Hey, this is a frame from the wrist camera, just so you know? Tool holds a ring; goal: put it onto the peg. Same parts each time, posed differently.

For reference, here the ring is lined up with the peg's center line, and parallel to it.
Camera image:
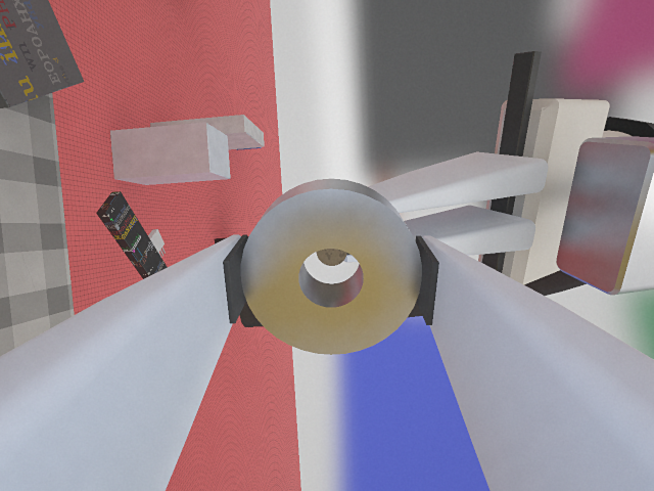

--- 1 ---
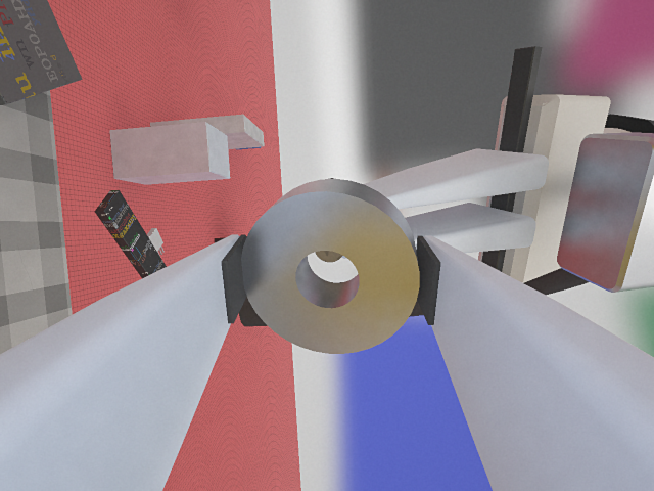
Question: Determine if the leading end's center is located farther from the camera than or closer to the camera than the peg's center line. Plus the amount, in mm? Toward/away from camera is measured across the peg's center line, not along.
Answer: Farther, 1.5 mm
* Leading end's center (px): (335, 257)
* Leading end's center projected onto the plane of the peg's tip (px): (335, 252)

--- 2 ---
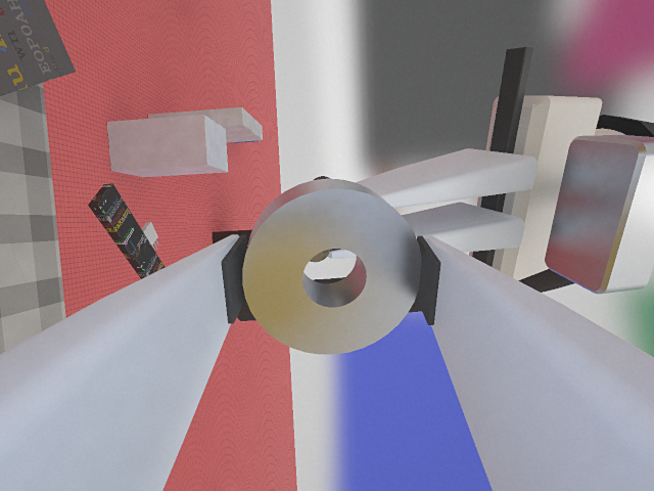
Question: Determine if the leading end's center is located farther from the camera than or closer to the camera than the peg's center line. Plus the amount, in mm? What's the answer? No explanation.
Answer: Farther, 1.0 mm
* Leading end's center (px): (328, 258)
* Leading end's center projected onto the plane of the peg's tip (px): (328, 252)

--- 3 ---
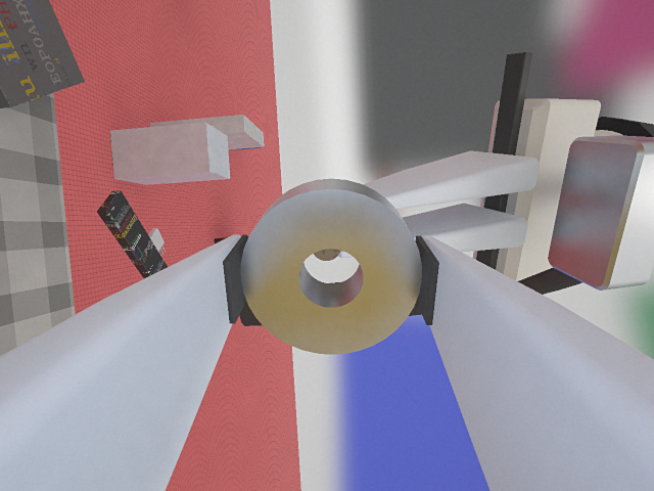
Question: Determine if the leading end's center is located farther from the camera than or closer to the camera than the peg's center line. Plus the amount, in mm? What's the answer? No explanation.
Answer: 0.0 mm
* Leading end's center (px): (331, 258)
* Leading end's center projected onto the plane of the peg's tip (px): (331, 247)
